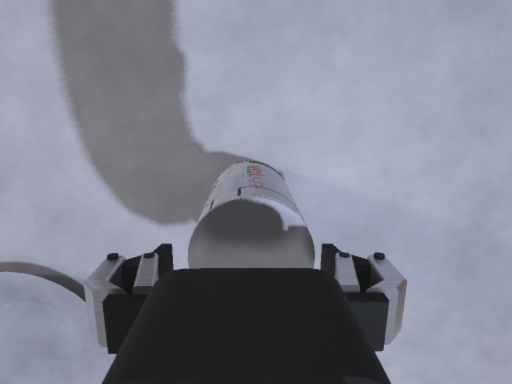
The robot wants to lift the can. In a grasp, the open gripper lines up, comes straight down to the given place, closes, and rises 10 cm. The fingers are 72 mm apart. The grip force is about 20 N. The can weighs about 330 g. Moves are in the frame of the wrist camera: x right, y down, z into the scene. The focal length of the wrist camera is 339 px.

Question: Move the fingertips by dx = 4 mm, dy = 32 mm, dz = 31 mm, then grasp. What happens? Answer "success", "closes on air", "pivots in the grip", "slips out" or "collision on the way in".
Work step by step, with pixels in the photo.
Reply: Open fingertips: [193, 307] and [317, 306]
Their height above the table: 109 mm
Way in: clear.
The fingers overlap it by 13 mm from their tips.
They meet a corner or a slope.
That's too steep for friction to hold.
Answer: slips out

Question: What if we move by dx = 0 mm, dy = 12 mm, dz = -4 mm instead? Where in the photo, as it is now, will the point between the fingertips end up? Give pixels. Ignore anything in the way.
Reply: [247, 289]

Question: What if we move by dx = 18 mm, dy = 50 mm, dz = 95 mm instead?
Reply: [273, 302]
